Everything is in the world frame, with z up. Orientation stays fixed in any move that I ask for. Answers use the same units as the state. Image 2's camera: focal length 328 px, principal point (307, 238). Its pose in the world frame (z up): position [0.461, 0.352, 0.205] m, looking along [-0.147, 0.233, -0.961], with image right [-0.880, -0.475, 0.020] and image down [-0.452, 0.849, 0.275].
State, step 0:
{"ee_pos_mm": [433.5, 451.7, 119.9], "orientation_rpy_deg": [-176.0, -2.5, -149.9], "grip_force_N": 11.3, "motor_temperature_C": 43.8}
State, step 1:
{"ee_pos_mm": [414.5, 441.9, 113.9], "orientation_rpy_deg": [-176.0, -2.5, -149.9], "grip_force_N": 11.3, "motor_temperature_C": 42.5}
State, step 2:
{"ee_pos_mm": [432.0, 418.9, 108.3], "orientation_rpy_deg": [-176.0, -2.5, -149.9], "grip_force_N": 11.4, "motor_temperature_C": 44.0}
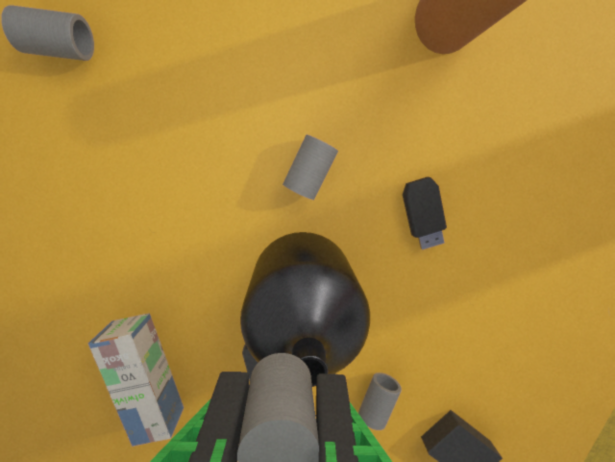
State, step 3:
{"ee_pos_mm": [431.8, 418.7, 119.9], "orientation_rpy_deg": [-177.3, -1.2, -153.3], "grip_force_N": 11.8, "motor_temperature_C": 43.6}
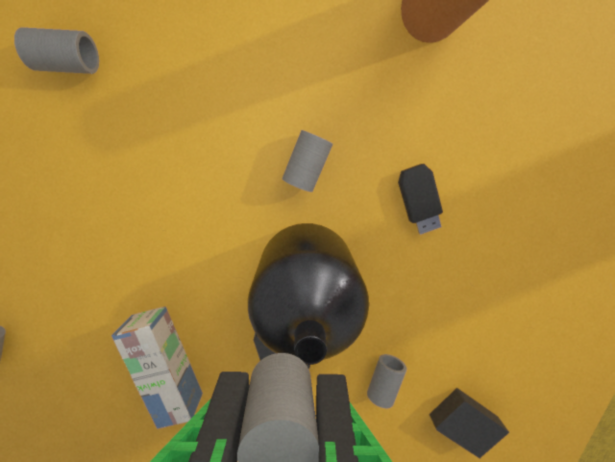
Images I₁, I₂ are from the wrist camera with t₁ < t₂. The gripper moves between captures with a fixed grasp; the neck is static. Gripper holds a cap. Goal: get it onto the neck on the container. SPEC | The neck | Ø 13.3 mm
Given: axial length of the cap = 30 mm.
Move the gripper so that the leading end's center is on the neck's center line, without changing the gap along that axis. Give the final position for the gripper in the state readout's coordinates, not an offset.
[420.2, 418.3, 119.9]
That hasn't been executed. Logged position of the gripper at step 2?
[432.0, 418.9, 108.3]
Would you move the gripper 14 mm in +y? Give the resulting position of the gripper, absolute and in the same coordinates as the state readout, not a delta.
[431.8, 432.7, 119.9]
